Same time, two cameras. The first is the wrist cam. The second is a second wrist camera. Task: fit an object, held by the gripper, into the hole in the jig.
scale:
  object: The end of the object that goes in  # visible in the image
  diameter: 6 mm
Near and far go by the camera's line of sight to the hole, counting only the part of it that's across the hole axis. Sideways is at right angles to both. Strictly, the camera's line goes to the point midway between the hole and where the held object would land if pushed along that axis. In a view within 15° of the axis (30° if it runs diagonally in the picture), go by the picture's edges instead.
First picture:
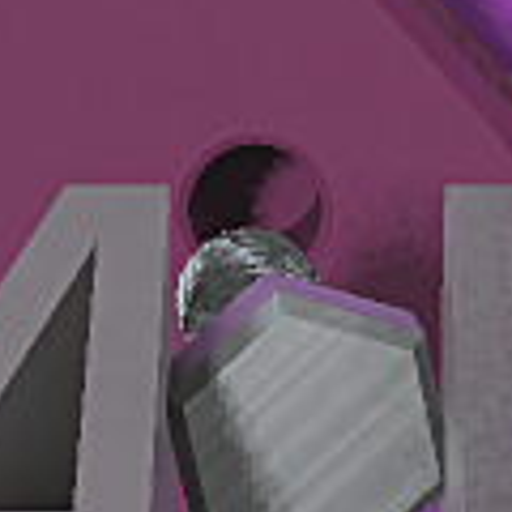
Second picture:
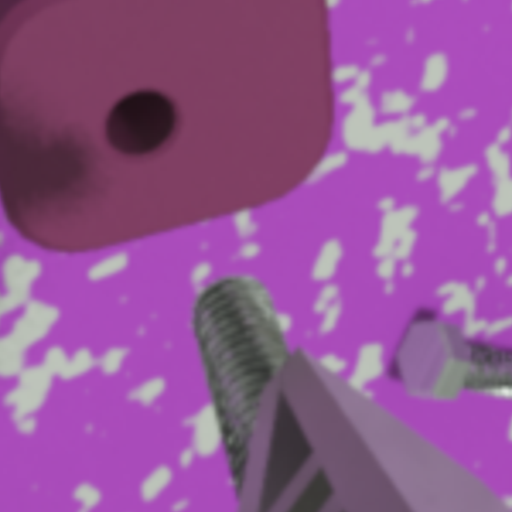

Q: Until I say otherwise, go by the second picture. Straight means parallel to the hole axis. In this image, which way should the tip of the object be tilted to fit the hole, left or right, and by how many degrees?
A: Left, 7 degrees

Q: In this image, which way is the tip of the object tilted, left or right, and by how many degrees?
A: Right, 7 degrees
